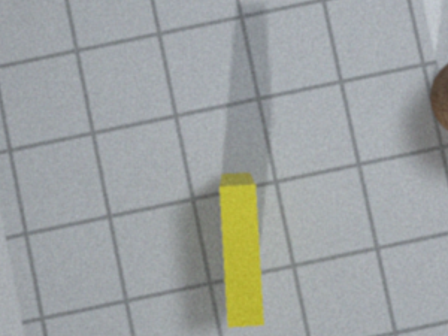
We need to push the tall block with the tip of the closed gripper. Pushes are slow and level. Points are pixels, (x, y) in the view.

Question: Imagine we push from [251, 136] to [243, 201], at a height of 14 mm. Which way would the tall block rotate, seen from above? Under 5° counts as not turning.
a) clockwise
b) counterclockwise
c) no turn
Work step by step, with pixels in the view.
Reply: In the view, it goes mostly down.
The center of mass is at [240, 240]. Projected to the push's height, it's at [239, 232].
The push's line passes through the center of mass.
Pushing down, through the center of mass, slides it with almost no turn.
Answer: c
